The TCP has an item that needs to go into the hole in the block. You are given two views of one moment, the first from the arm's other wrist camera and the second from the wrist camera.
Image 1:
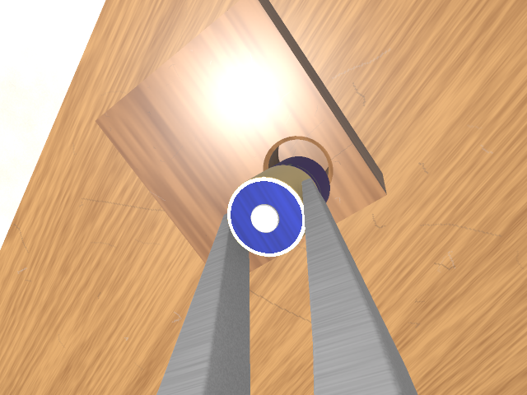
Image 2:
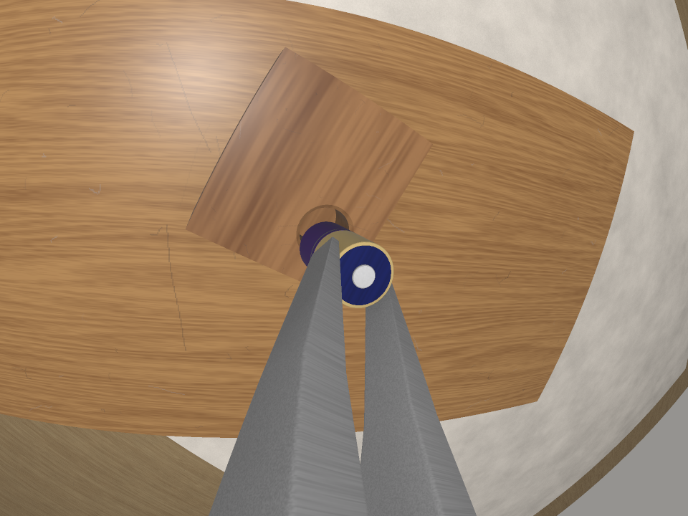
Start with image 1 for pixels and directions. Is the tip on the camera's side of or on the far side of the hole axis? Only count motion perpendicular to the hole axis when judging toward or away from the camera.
far side

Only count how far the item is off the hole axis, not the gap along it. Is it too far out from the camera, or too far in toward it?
Too far out from the camera, 3.0 mm.

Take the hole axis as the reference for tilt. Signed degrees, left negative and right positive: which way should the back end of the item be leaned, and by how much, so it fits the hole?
+7.6°

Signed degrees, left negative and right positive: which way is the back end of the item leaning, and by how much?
-7.6°

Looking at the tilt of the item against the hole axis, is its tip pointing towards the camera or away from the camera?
away

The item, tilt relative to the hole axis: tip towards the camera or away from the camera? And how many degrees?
4.4 degrees away
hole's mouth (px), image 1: [297, 170]
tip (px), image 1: [299, 187]
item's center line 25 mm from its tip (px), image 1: [284, 200]
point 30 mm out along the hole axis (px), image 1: [288, 192]
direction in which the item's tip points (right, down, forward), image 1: [0.28, -0.21, 0.94]
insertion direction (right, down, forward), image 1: [0.19, -0.33, 0.92]
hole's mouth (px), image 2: [325, 233]
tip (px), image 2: [325, 247]
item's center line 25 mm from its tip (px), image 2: [341, 259]
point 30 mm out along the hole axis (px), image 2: [340, 254]
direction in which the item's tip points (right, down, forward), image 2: [-0.33, -0.24, 0.91]
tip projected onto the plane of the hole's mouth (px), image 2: [320, 239]
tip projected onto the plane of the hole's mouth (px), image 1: [301, 179]

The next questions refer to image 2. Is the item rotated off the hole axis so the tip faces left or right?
left

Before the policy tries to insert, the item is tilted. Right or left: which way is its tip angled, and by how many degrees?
Left, 3.9 degrees

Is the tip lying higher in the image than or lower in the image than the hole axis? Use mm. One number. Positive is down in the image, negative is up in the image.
3.3
